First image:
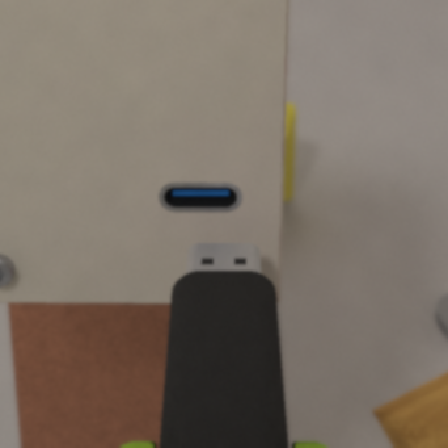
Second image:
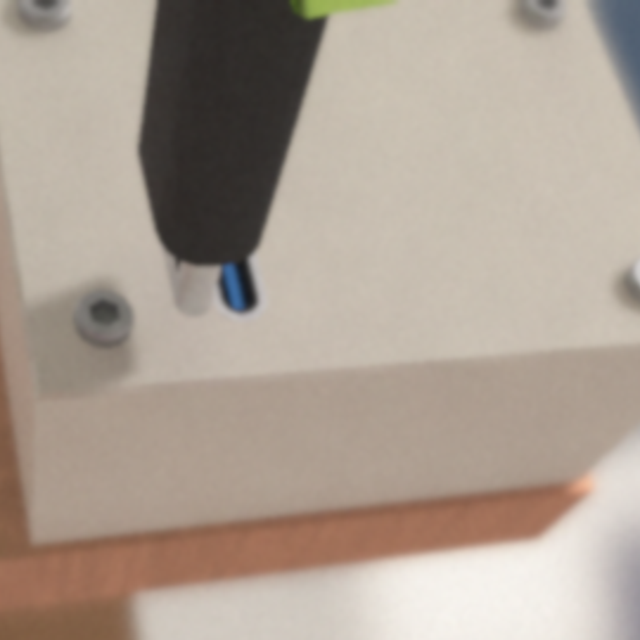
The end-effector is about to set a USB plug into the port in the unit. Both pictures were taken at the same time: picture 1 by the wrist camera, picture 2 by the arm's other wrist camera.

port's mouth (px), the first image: (200, 197)
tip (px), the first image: (223, 250)
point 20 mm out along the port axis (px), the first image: (195, 323)
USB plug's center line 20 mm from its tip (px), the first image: (224, 394)
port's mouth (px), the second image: (231, 264)
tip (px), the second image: (183, 267)
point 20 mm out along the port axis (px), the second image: (294, 39)
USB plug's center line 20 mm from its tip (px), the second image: (235, 22)
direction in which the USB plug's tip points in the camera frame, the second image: [-0.18, 0.37, 0.91]
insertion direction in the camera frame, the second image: [-0.18, 0.37, 0.91]
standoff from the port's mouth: 3.7 mm
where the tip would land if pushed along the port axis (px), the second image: (176, 300)
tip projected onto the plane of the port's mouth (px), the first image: (223, 230)
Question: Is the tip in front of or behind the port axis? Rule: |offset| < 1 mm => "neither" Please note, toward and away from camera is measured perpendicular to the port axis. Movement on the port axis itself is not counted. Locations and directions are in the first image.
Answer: behind
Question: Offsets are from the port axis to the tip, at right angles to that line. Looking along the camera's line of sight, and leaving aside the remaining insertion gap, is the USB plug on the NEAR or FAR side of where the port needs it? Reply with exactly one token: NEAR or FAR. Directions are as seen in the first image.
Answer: FAR
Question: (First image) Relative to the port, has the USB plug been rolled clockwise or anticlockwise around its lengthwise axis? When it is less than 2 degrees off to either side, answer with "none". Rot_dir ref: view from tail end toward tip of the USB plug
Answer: none
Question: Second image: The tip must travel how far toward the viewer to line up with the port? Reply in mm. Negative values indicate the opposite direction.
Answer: -4.3
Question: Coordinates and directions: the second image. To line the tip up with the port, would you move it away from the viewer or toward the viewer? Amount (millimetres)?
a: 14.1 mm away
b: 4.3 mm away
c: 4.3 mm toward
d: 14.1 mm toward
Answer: b
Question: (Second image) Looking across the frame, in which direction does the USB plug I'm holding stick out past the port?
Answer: To the left.
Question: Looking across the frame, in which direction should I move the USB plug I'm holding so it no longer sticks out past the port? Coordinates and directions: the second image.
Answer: To the right.
